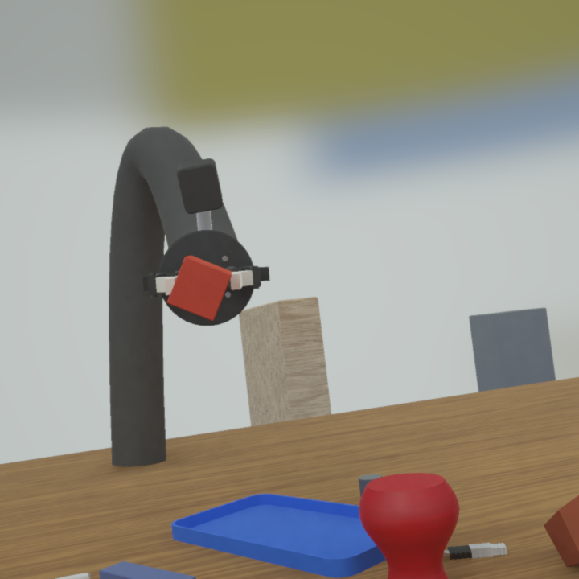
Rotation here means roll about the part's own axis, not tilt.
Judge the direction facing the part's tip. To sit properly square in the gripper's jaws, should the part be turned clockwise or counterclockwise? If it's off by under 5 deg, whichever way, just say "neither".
counterclockwise

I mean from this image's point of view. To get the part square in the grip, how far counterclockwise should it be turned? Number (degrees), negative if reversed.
26

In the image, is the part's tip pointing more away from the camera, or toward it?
toward
